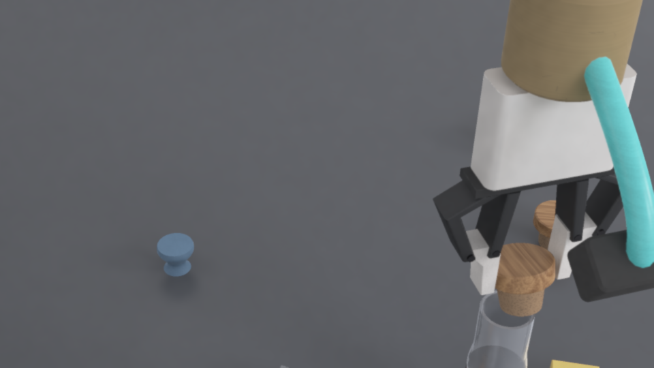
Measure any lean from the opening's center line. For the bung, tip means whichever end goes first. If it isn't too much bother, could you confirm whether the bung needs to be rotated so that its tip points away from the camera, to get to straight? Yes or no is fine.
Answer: Yes
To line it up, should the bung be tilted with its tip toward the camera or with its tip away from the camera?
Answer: Tilt it 9° with its tip away from the camera.
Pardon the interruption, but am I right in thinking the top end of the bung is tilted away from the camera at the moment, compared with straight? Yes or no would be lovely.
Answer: Yes
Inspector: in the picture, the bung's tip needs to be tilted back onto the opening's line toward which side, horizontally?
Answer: Left
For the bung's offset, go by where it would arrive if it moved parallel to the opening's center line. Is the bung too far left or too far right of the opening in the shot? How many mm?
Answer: Right, 7.2 mm
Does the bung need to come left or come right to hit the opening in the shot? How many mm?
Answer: Left, 7.2 mm
